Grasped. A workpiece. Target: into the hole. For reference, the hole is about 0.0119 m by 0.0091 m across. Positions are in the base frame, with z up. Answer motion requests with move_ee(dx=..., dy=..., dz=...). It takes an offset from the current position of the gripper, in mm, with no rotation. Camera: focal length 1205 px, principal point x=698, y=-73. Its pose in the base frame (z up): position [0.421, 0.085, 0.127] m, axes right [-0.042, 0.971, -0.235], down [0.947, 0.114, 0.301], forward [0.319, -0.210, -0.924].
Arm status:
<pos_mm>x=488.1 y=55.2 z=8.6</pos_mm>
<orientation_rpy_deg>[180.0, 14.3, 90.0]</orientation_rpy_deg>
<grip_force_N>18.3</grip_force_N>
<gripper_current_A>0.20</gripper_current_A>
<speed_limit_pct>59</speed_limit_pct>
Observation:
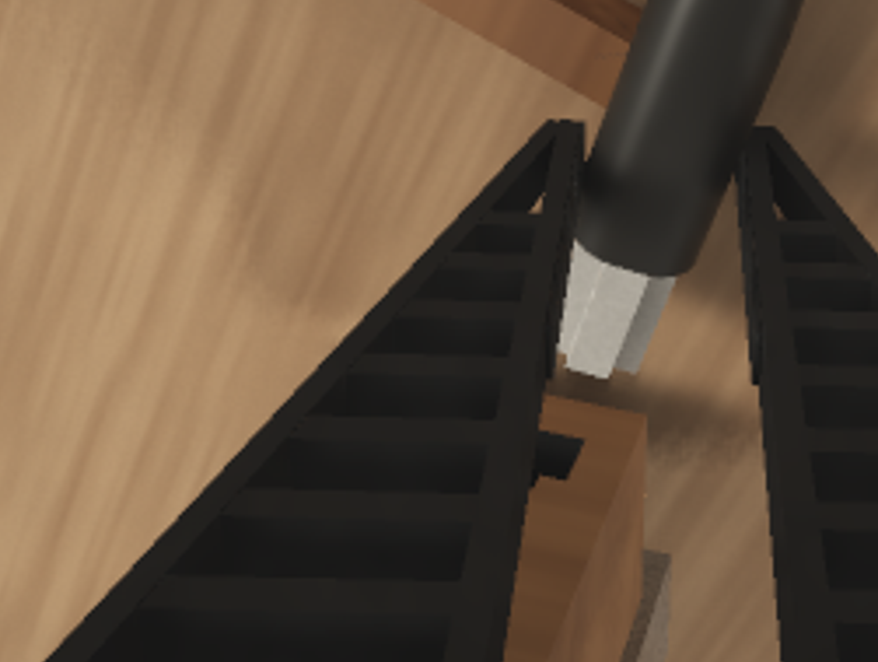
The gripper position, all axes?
x=488.1 y=55.2 z=8.6
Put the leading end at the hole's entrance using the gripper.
move_ee(dx=14.2, dy=-6.3, dz=3.3)
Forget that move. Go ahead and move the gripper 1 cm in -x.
move_ee(dx=-10.0, dy=0.0, dz=0.0)
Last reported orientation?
[180.0, 14.3, 90.0]
